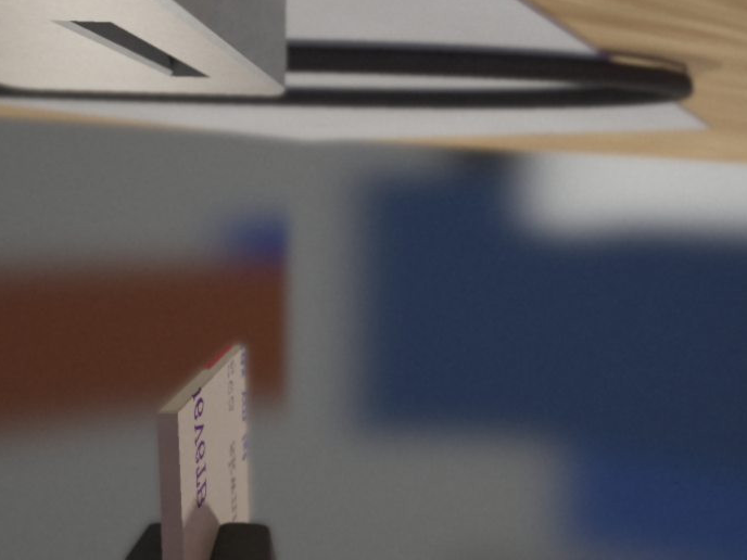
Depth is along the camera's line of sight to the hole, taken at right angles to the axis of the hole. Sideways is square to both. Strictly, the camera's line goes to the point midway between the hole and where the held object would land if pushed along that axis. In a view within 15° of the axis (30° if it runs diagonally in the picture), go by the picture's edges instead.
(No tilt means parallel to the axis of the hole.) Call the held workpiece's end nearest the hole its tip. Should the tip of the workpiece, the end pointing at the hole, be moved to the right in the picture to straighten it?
Yes
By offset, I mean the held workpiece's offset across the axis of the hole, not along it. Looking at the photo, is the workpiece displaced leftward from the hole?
No
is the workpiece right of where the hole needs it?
yes
